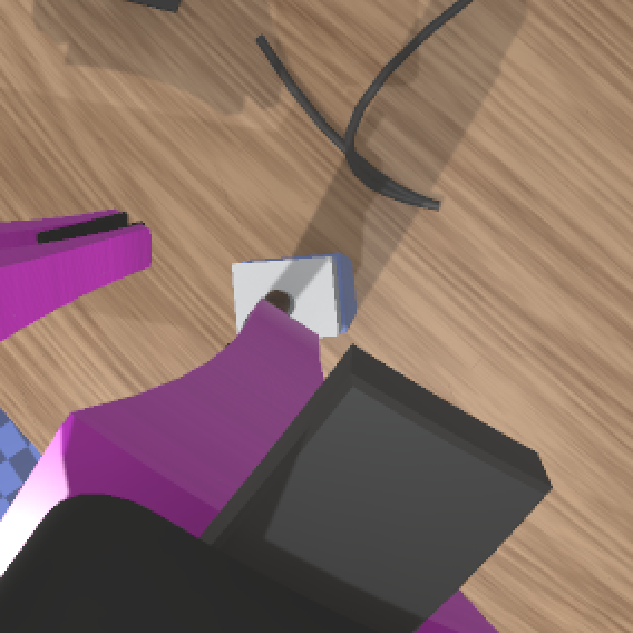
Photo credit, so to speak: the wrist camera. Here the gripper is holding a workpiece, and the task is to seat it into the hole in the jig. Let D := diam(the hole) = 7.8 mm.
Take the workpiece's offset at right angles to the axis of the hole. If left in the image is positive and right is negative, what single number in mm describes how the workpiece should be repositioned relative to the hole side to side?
-1.1 mm
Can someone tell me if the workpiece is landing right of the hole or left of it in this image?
It's landing left of it.
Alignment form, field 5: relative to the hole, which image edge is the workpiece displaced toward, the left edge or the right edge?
Left edge
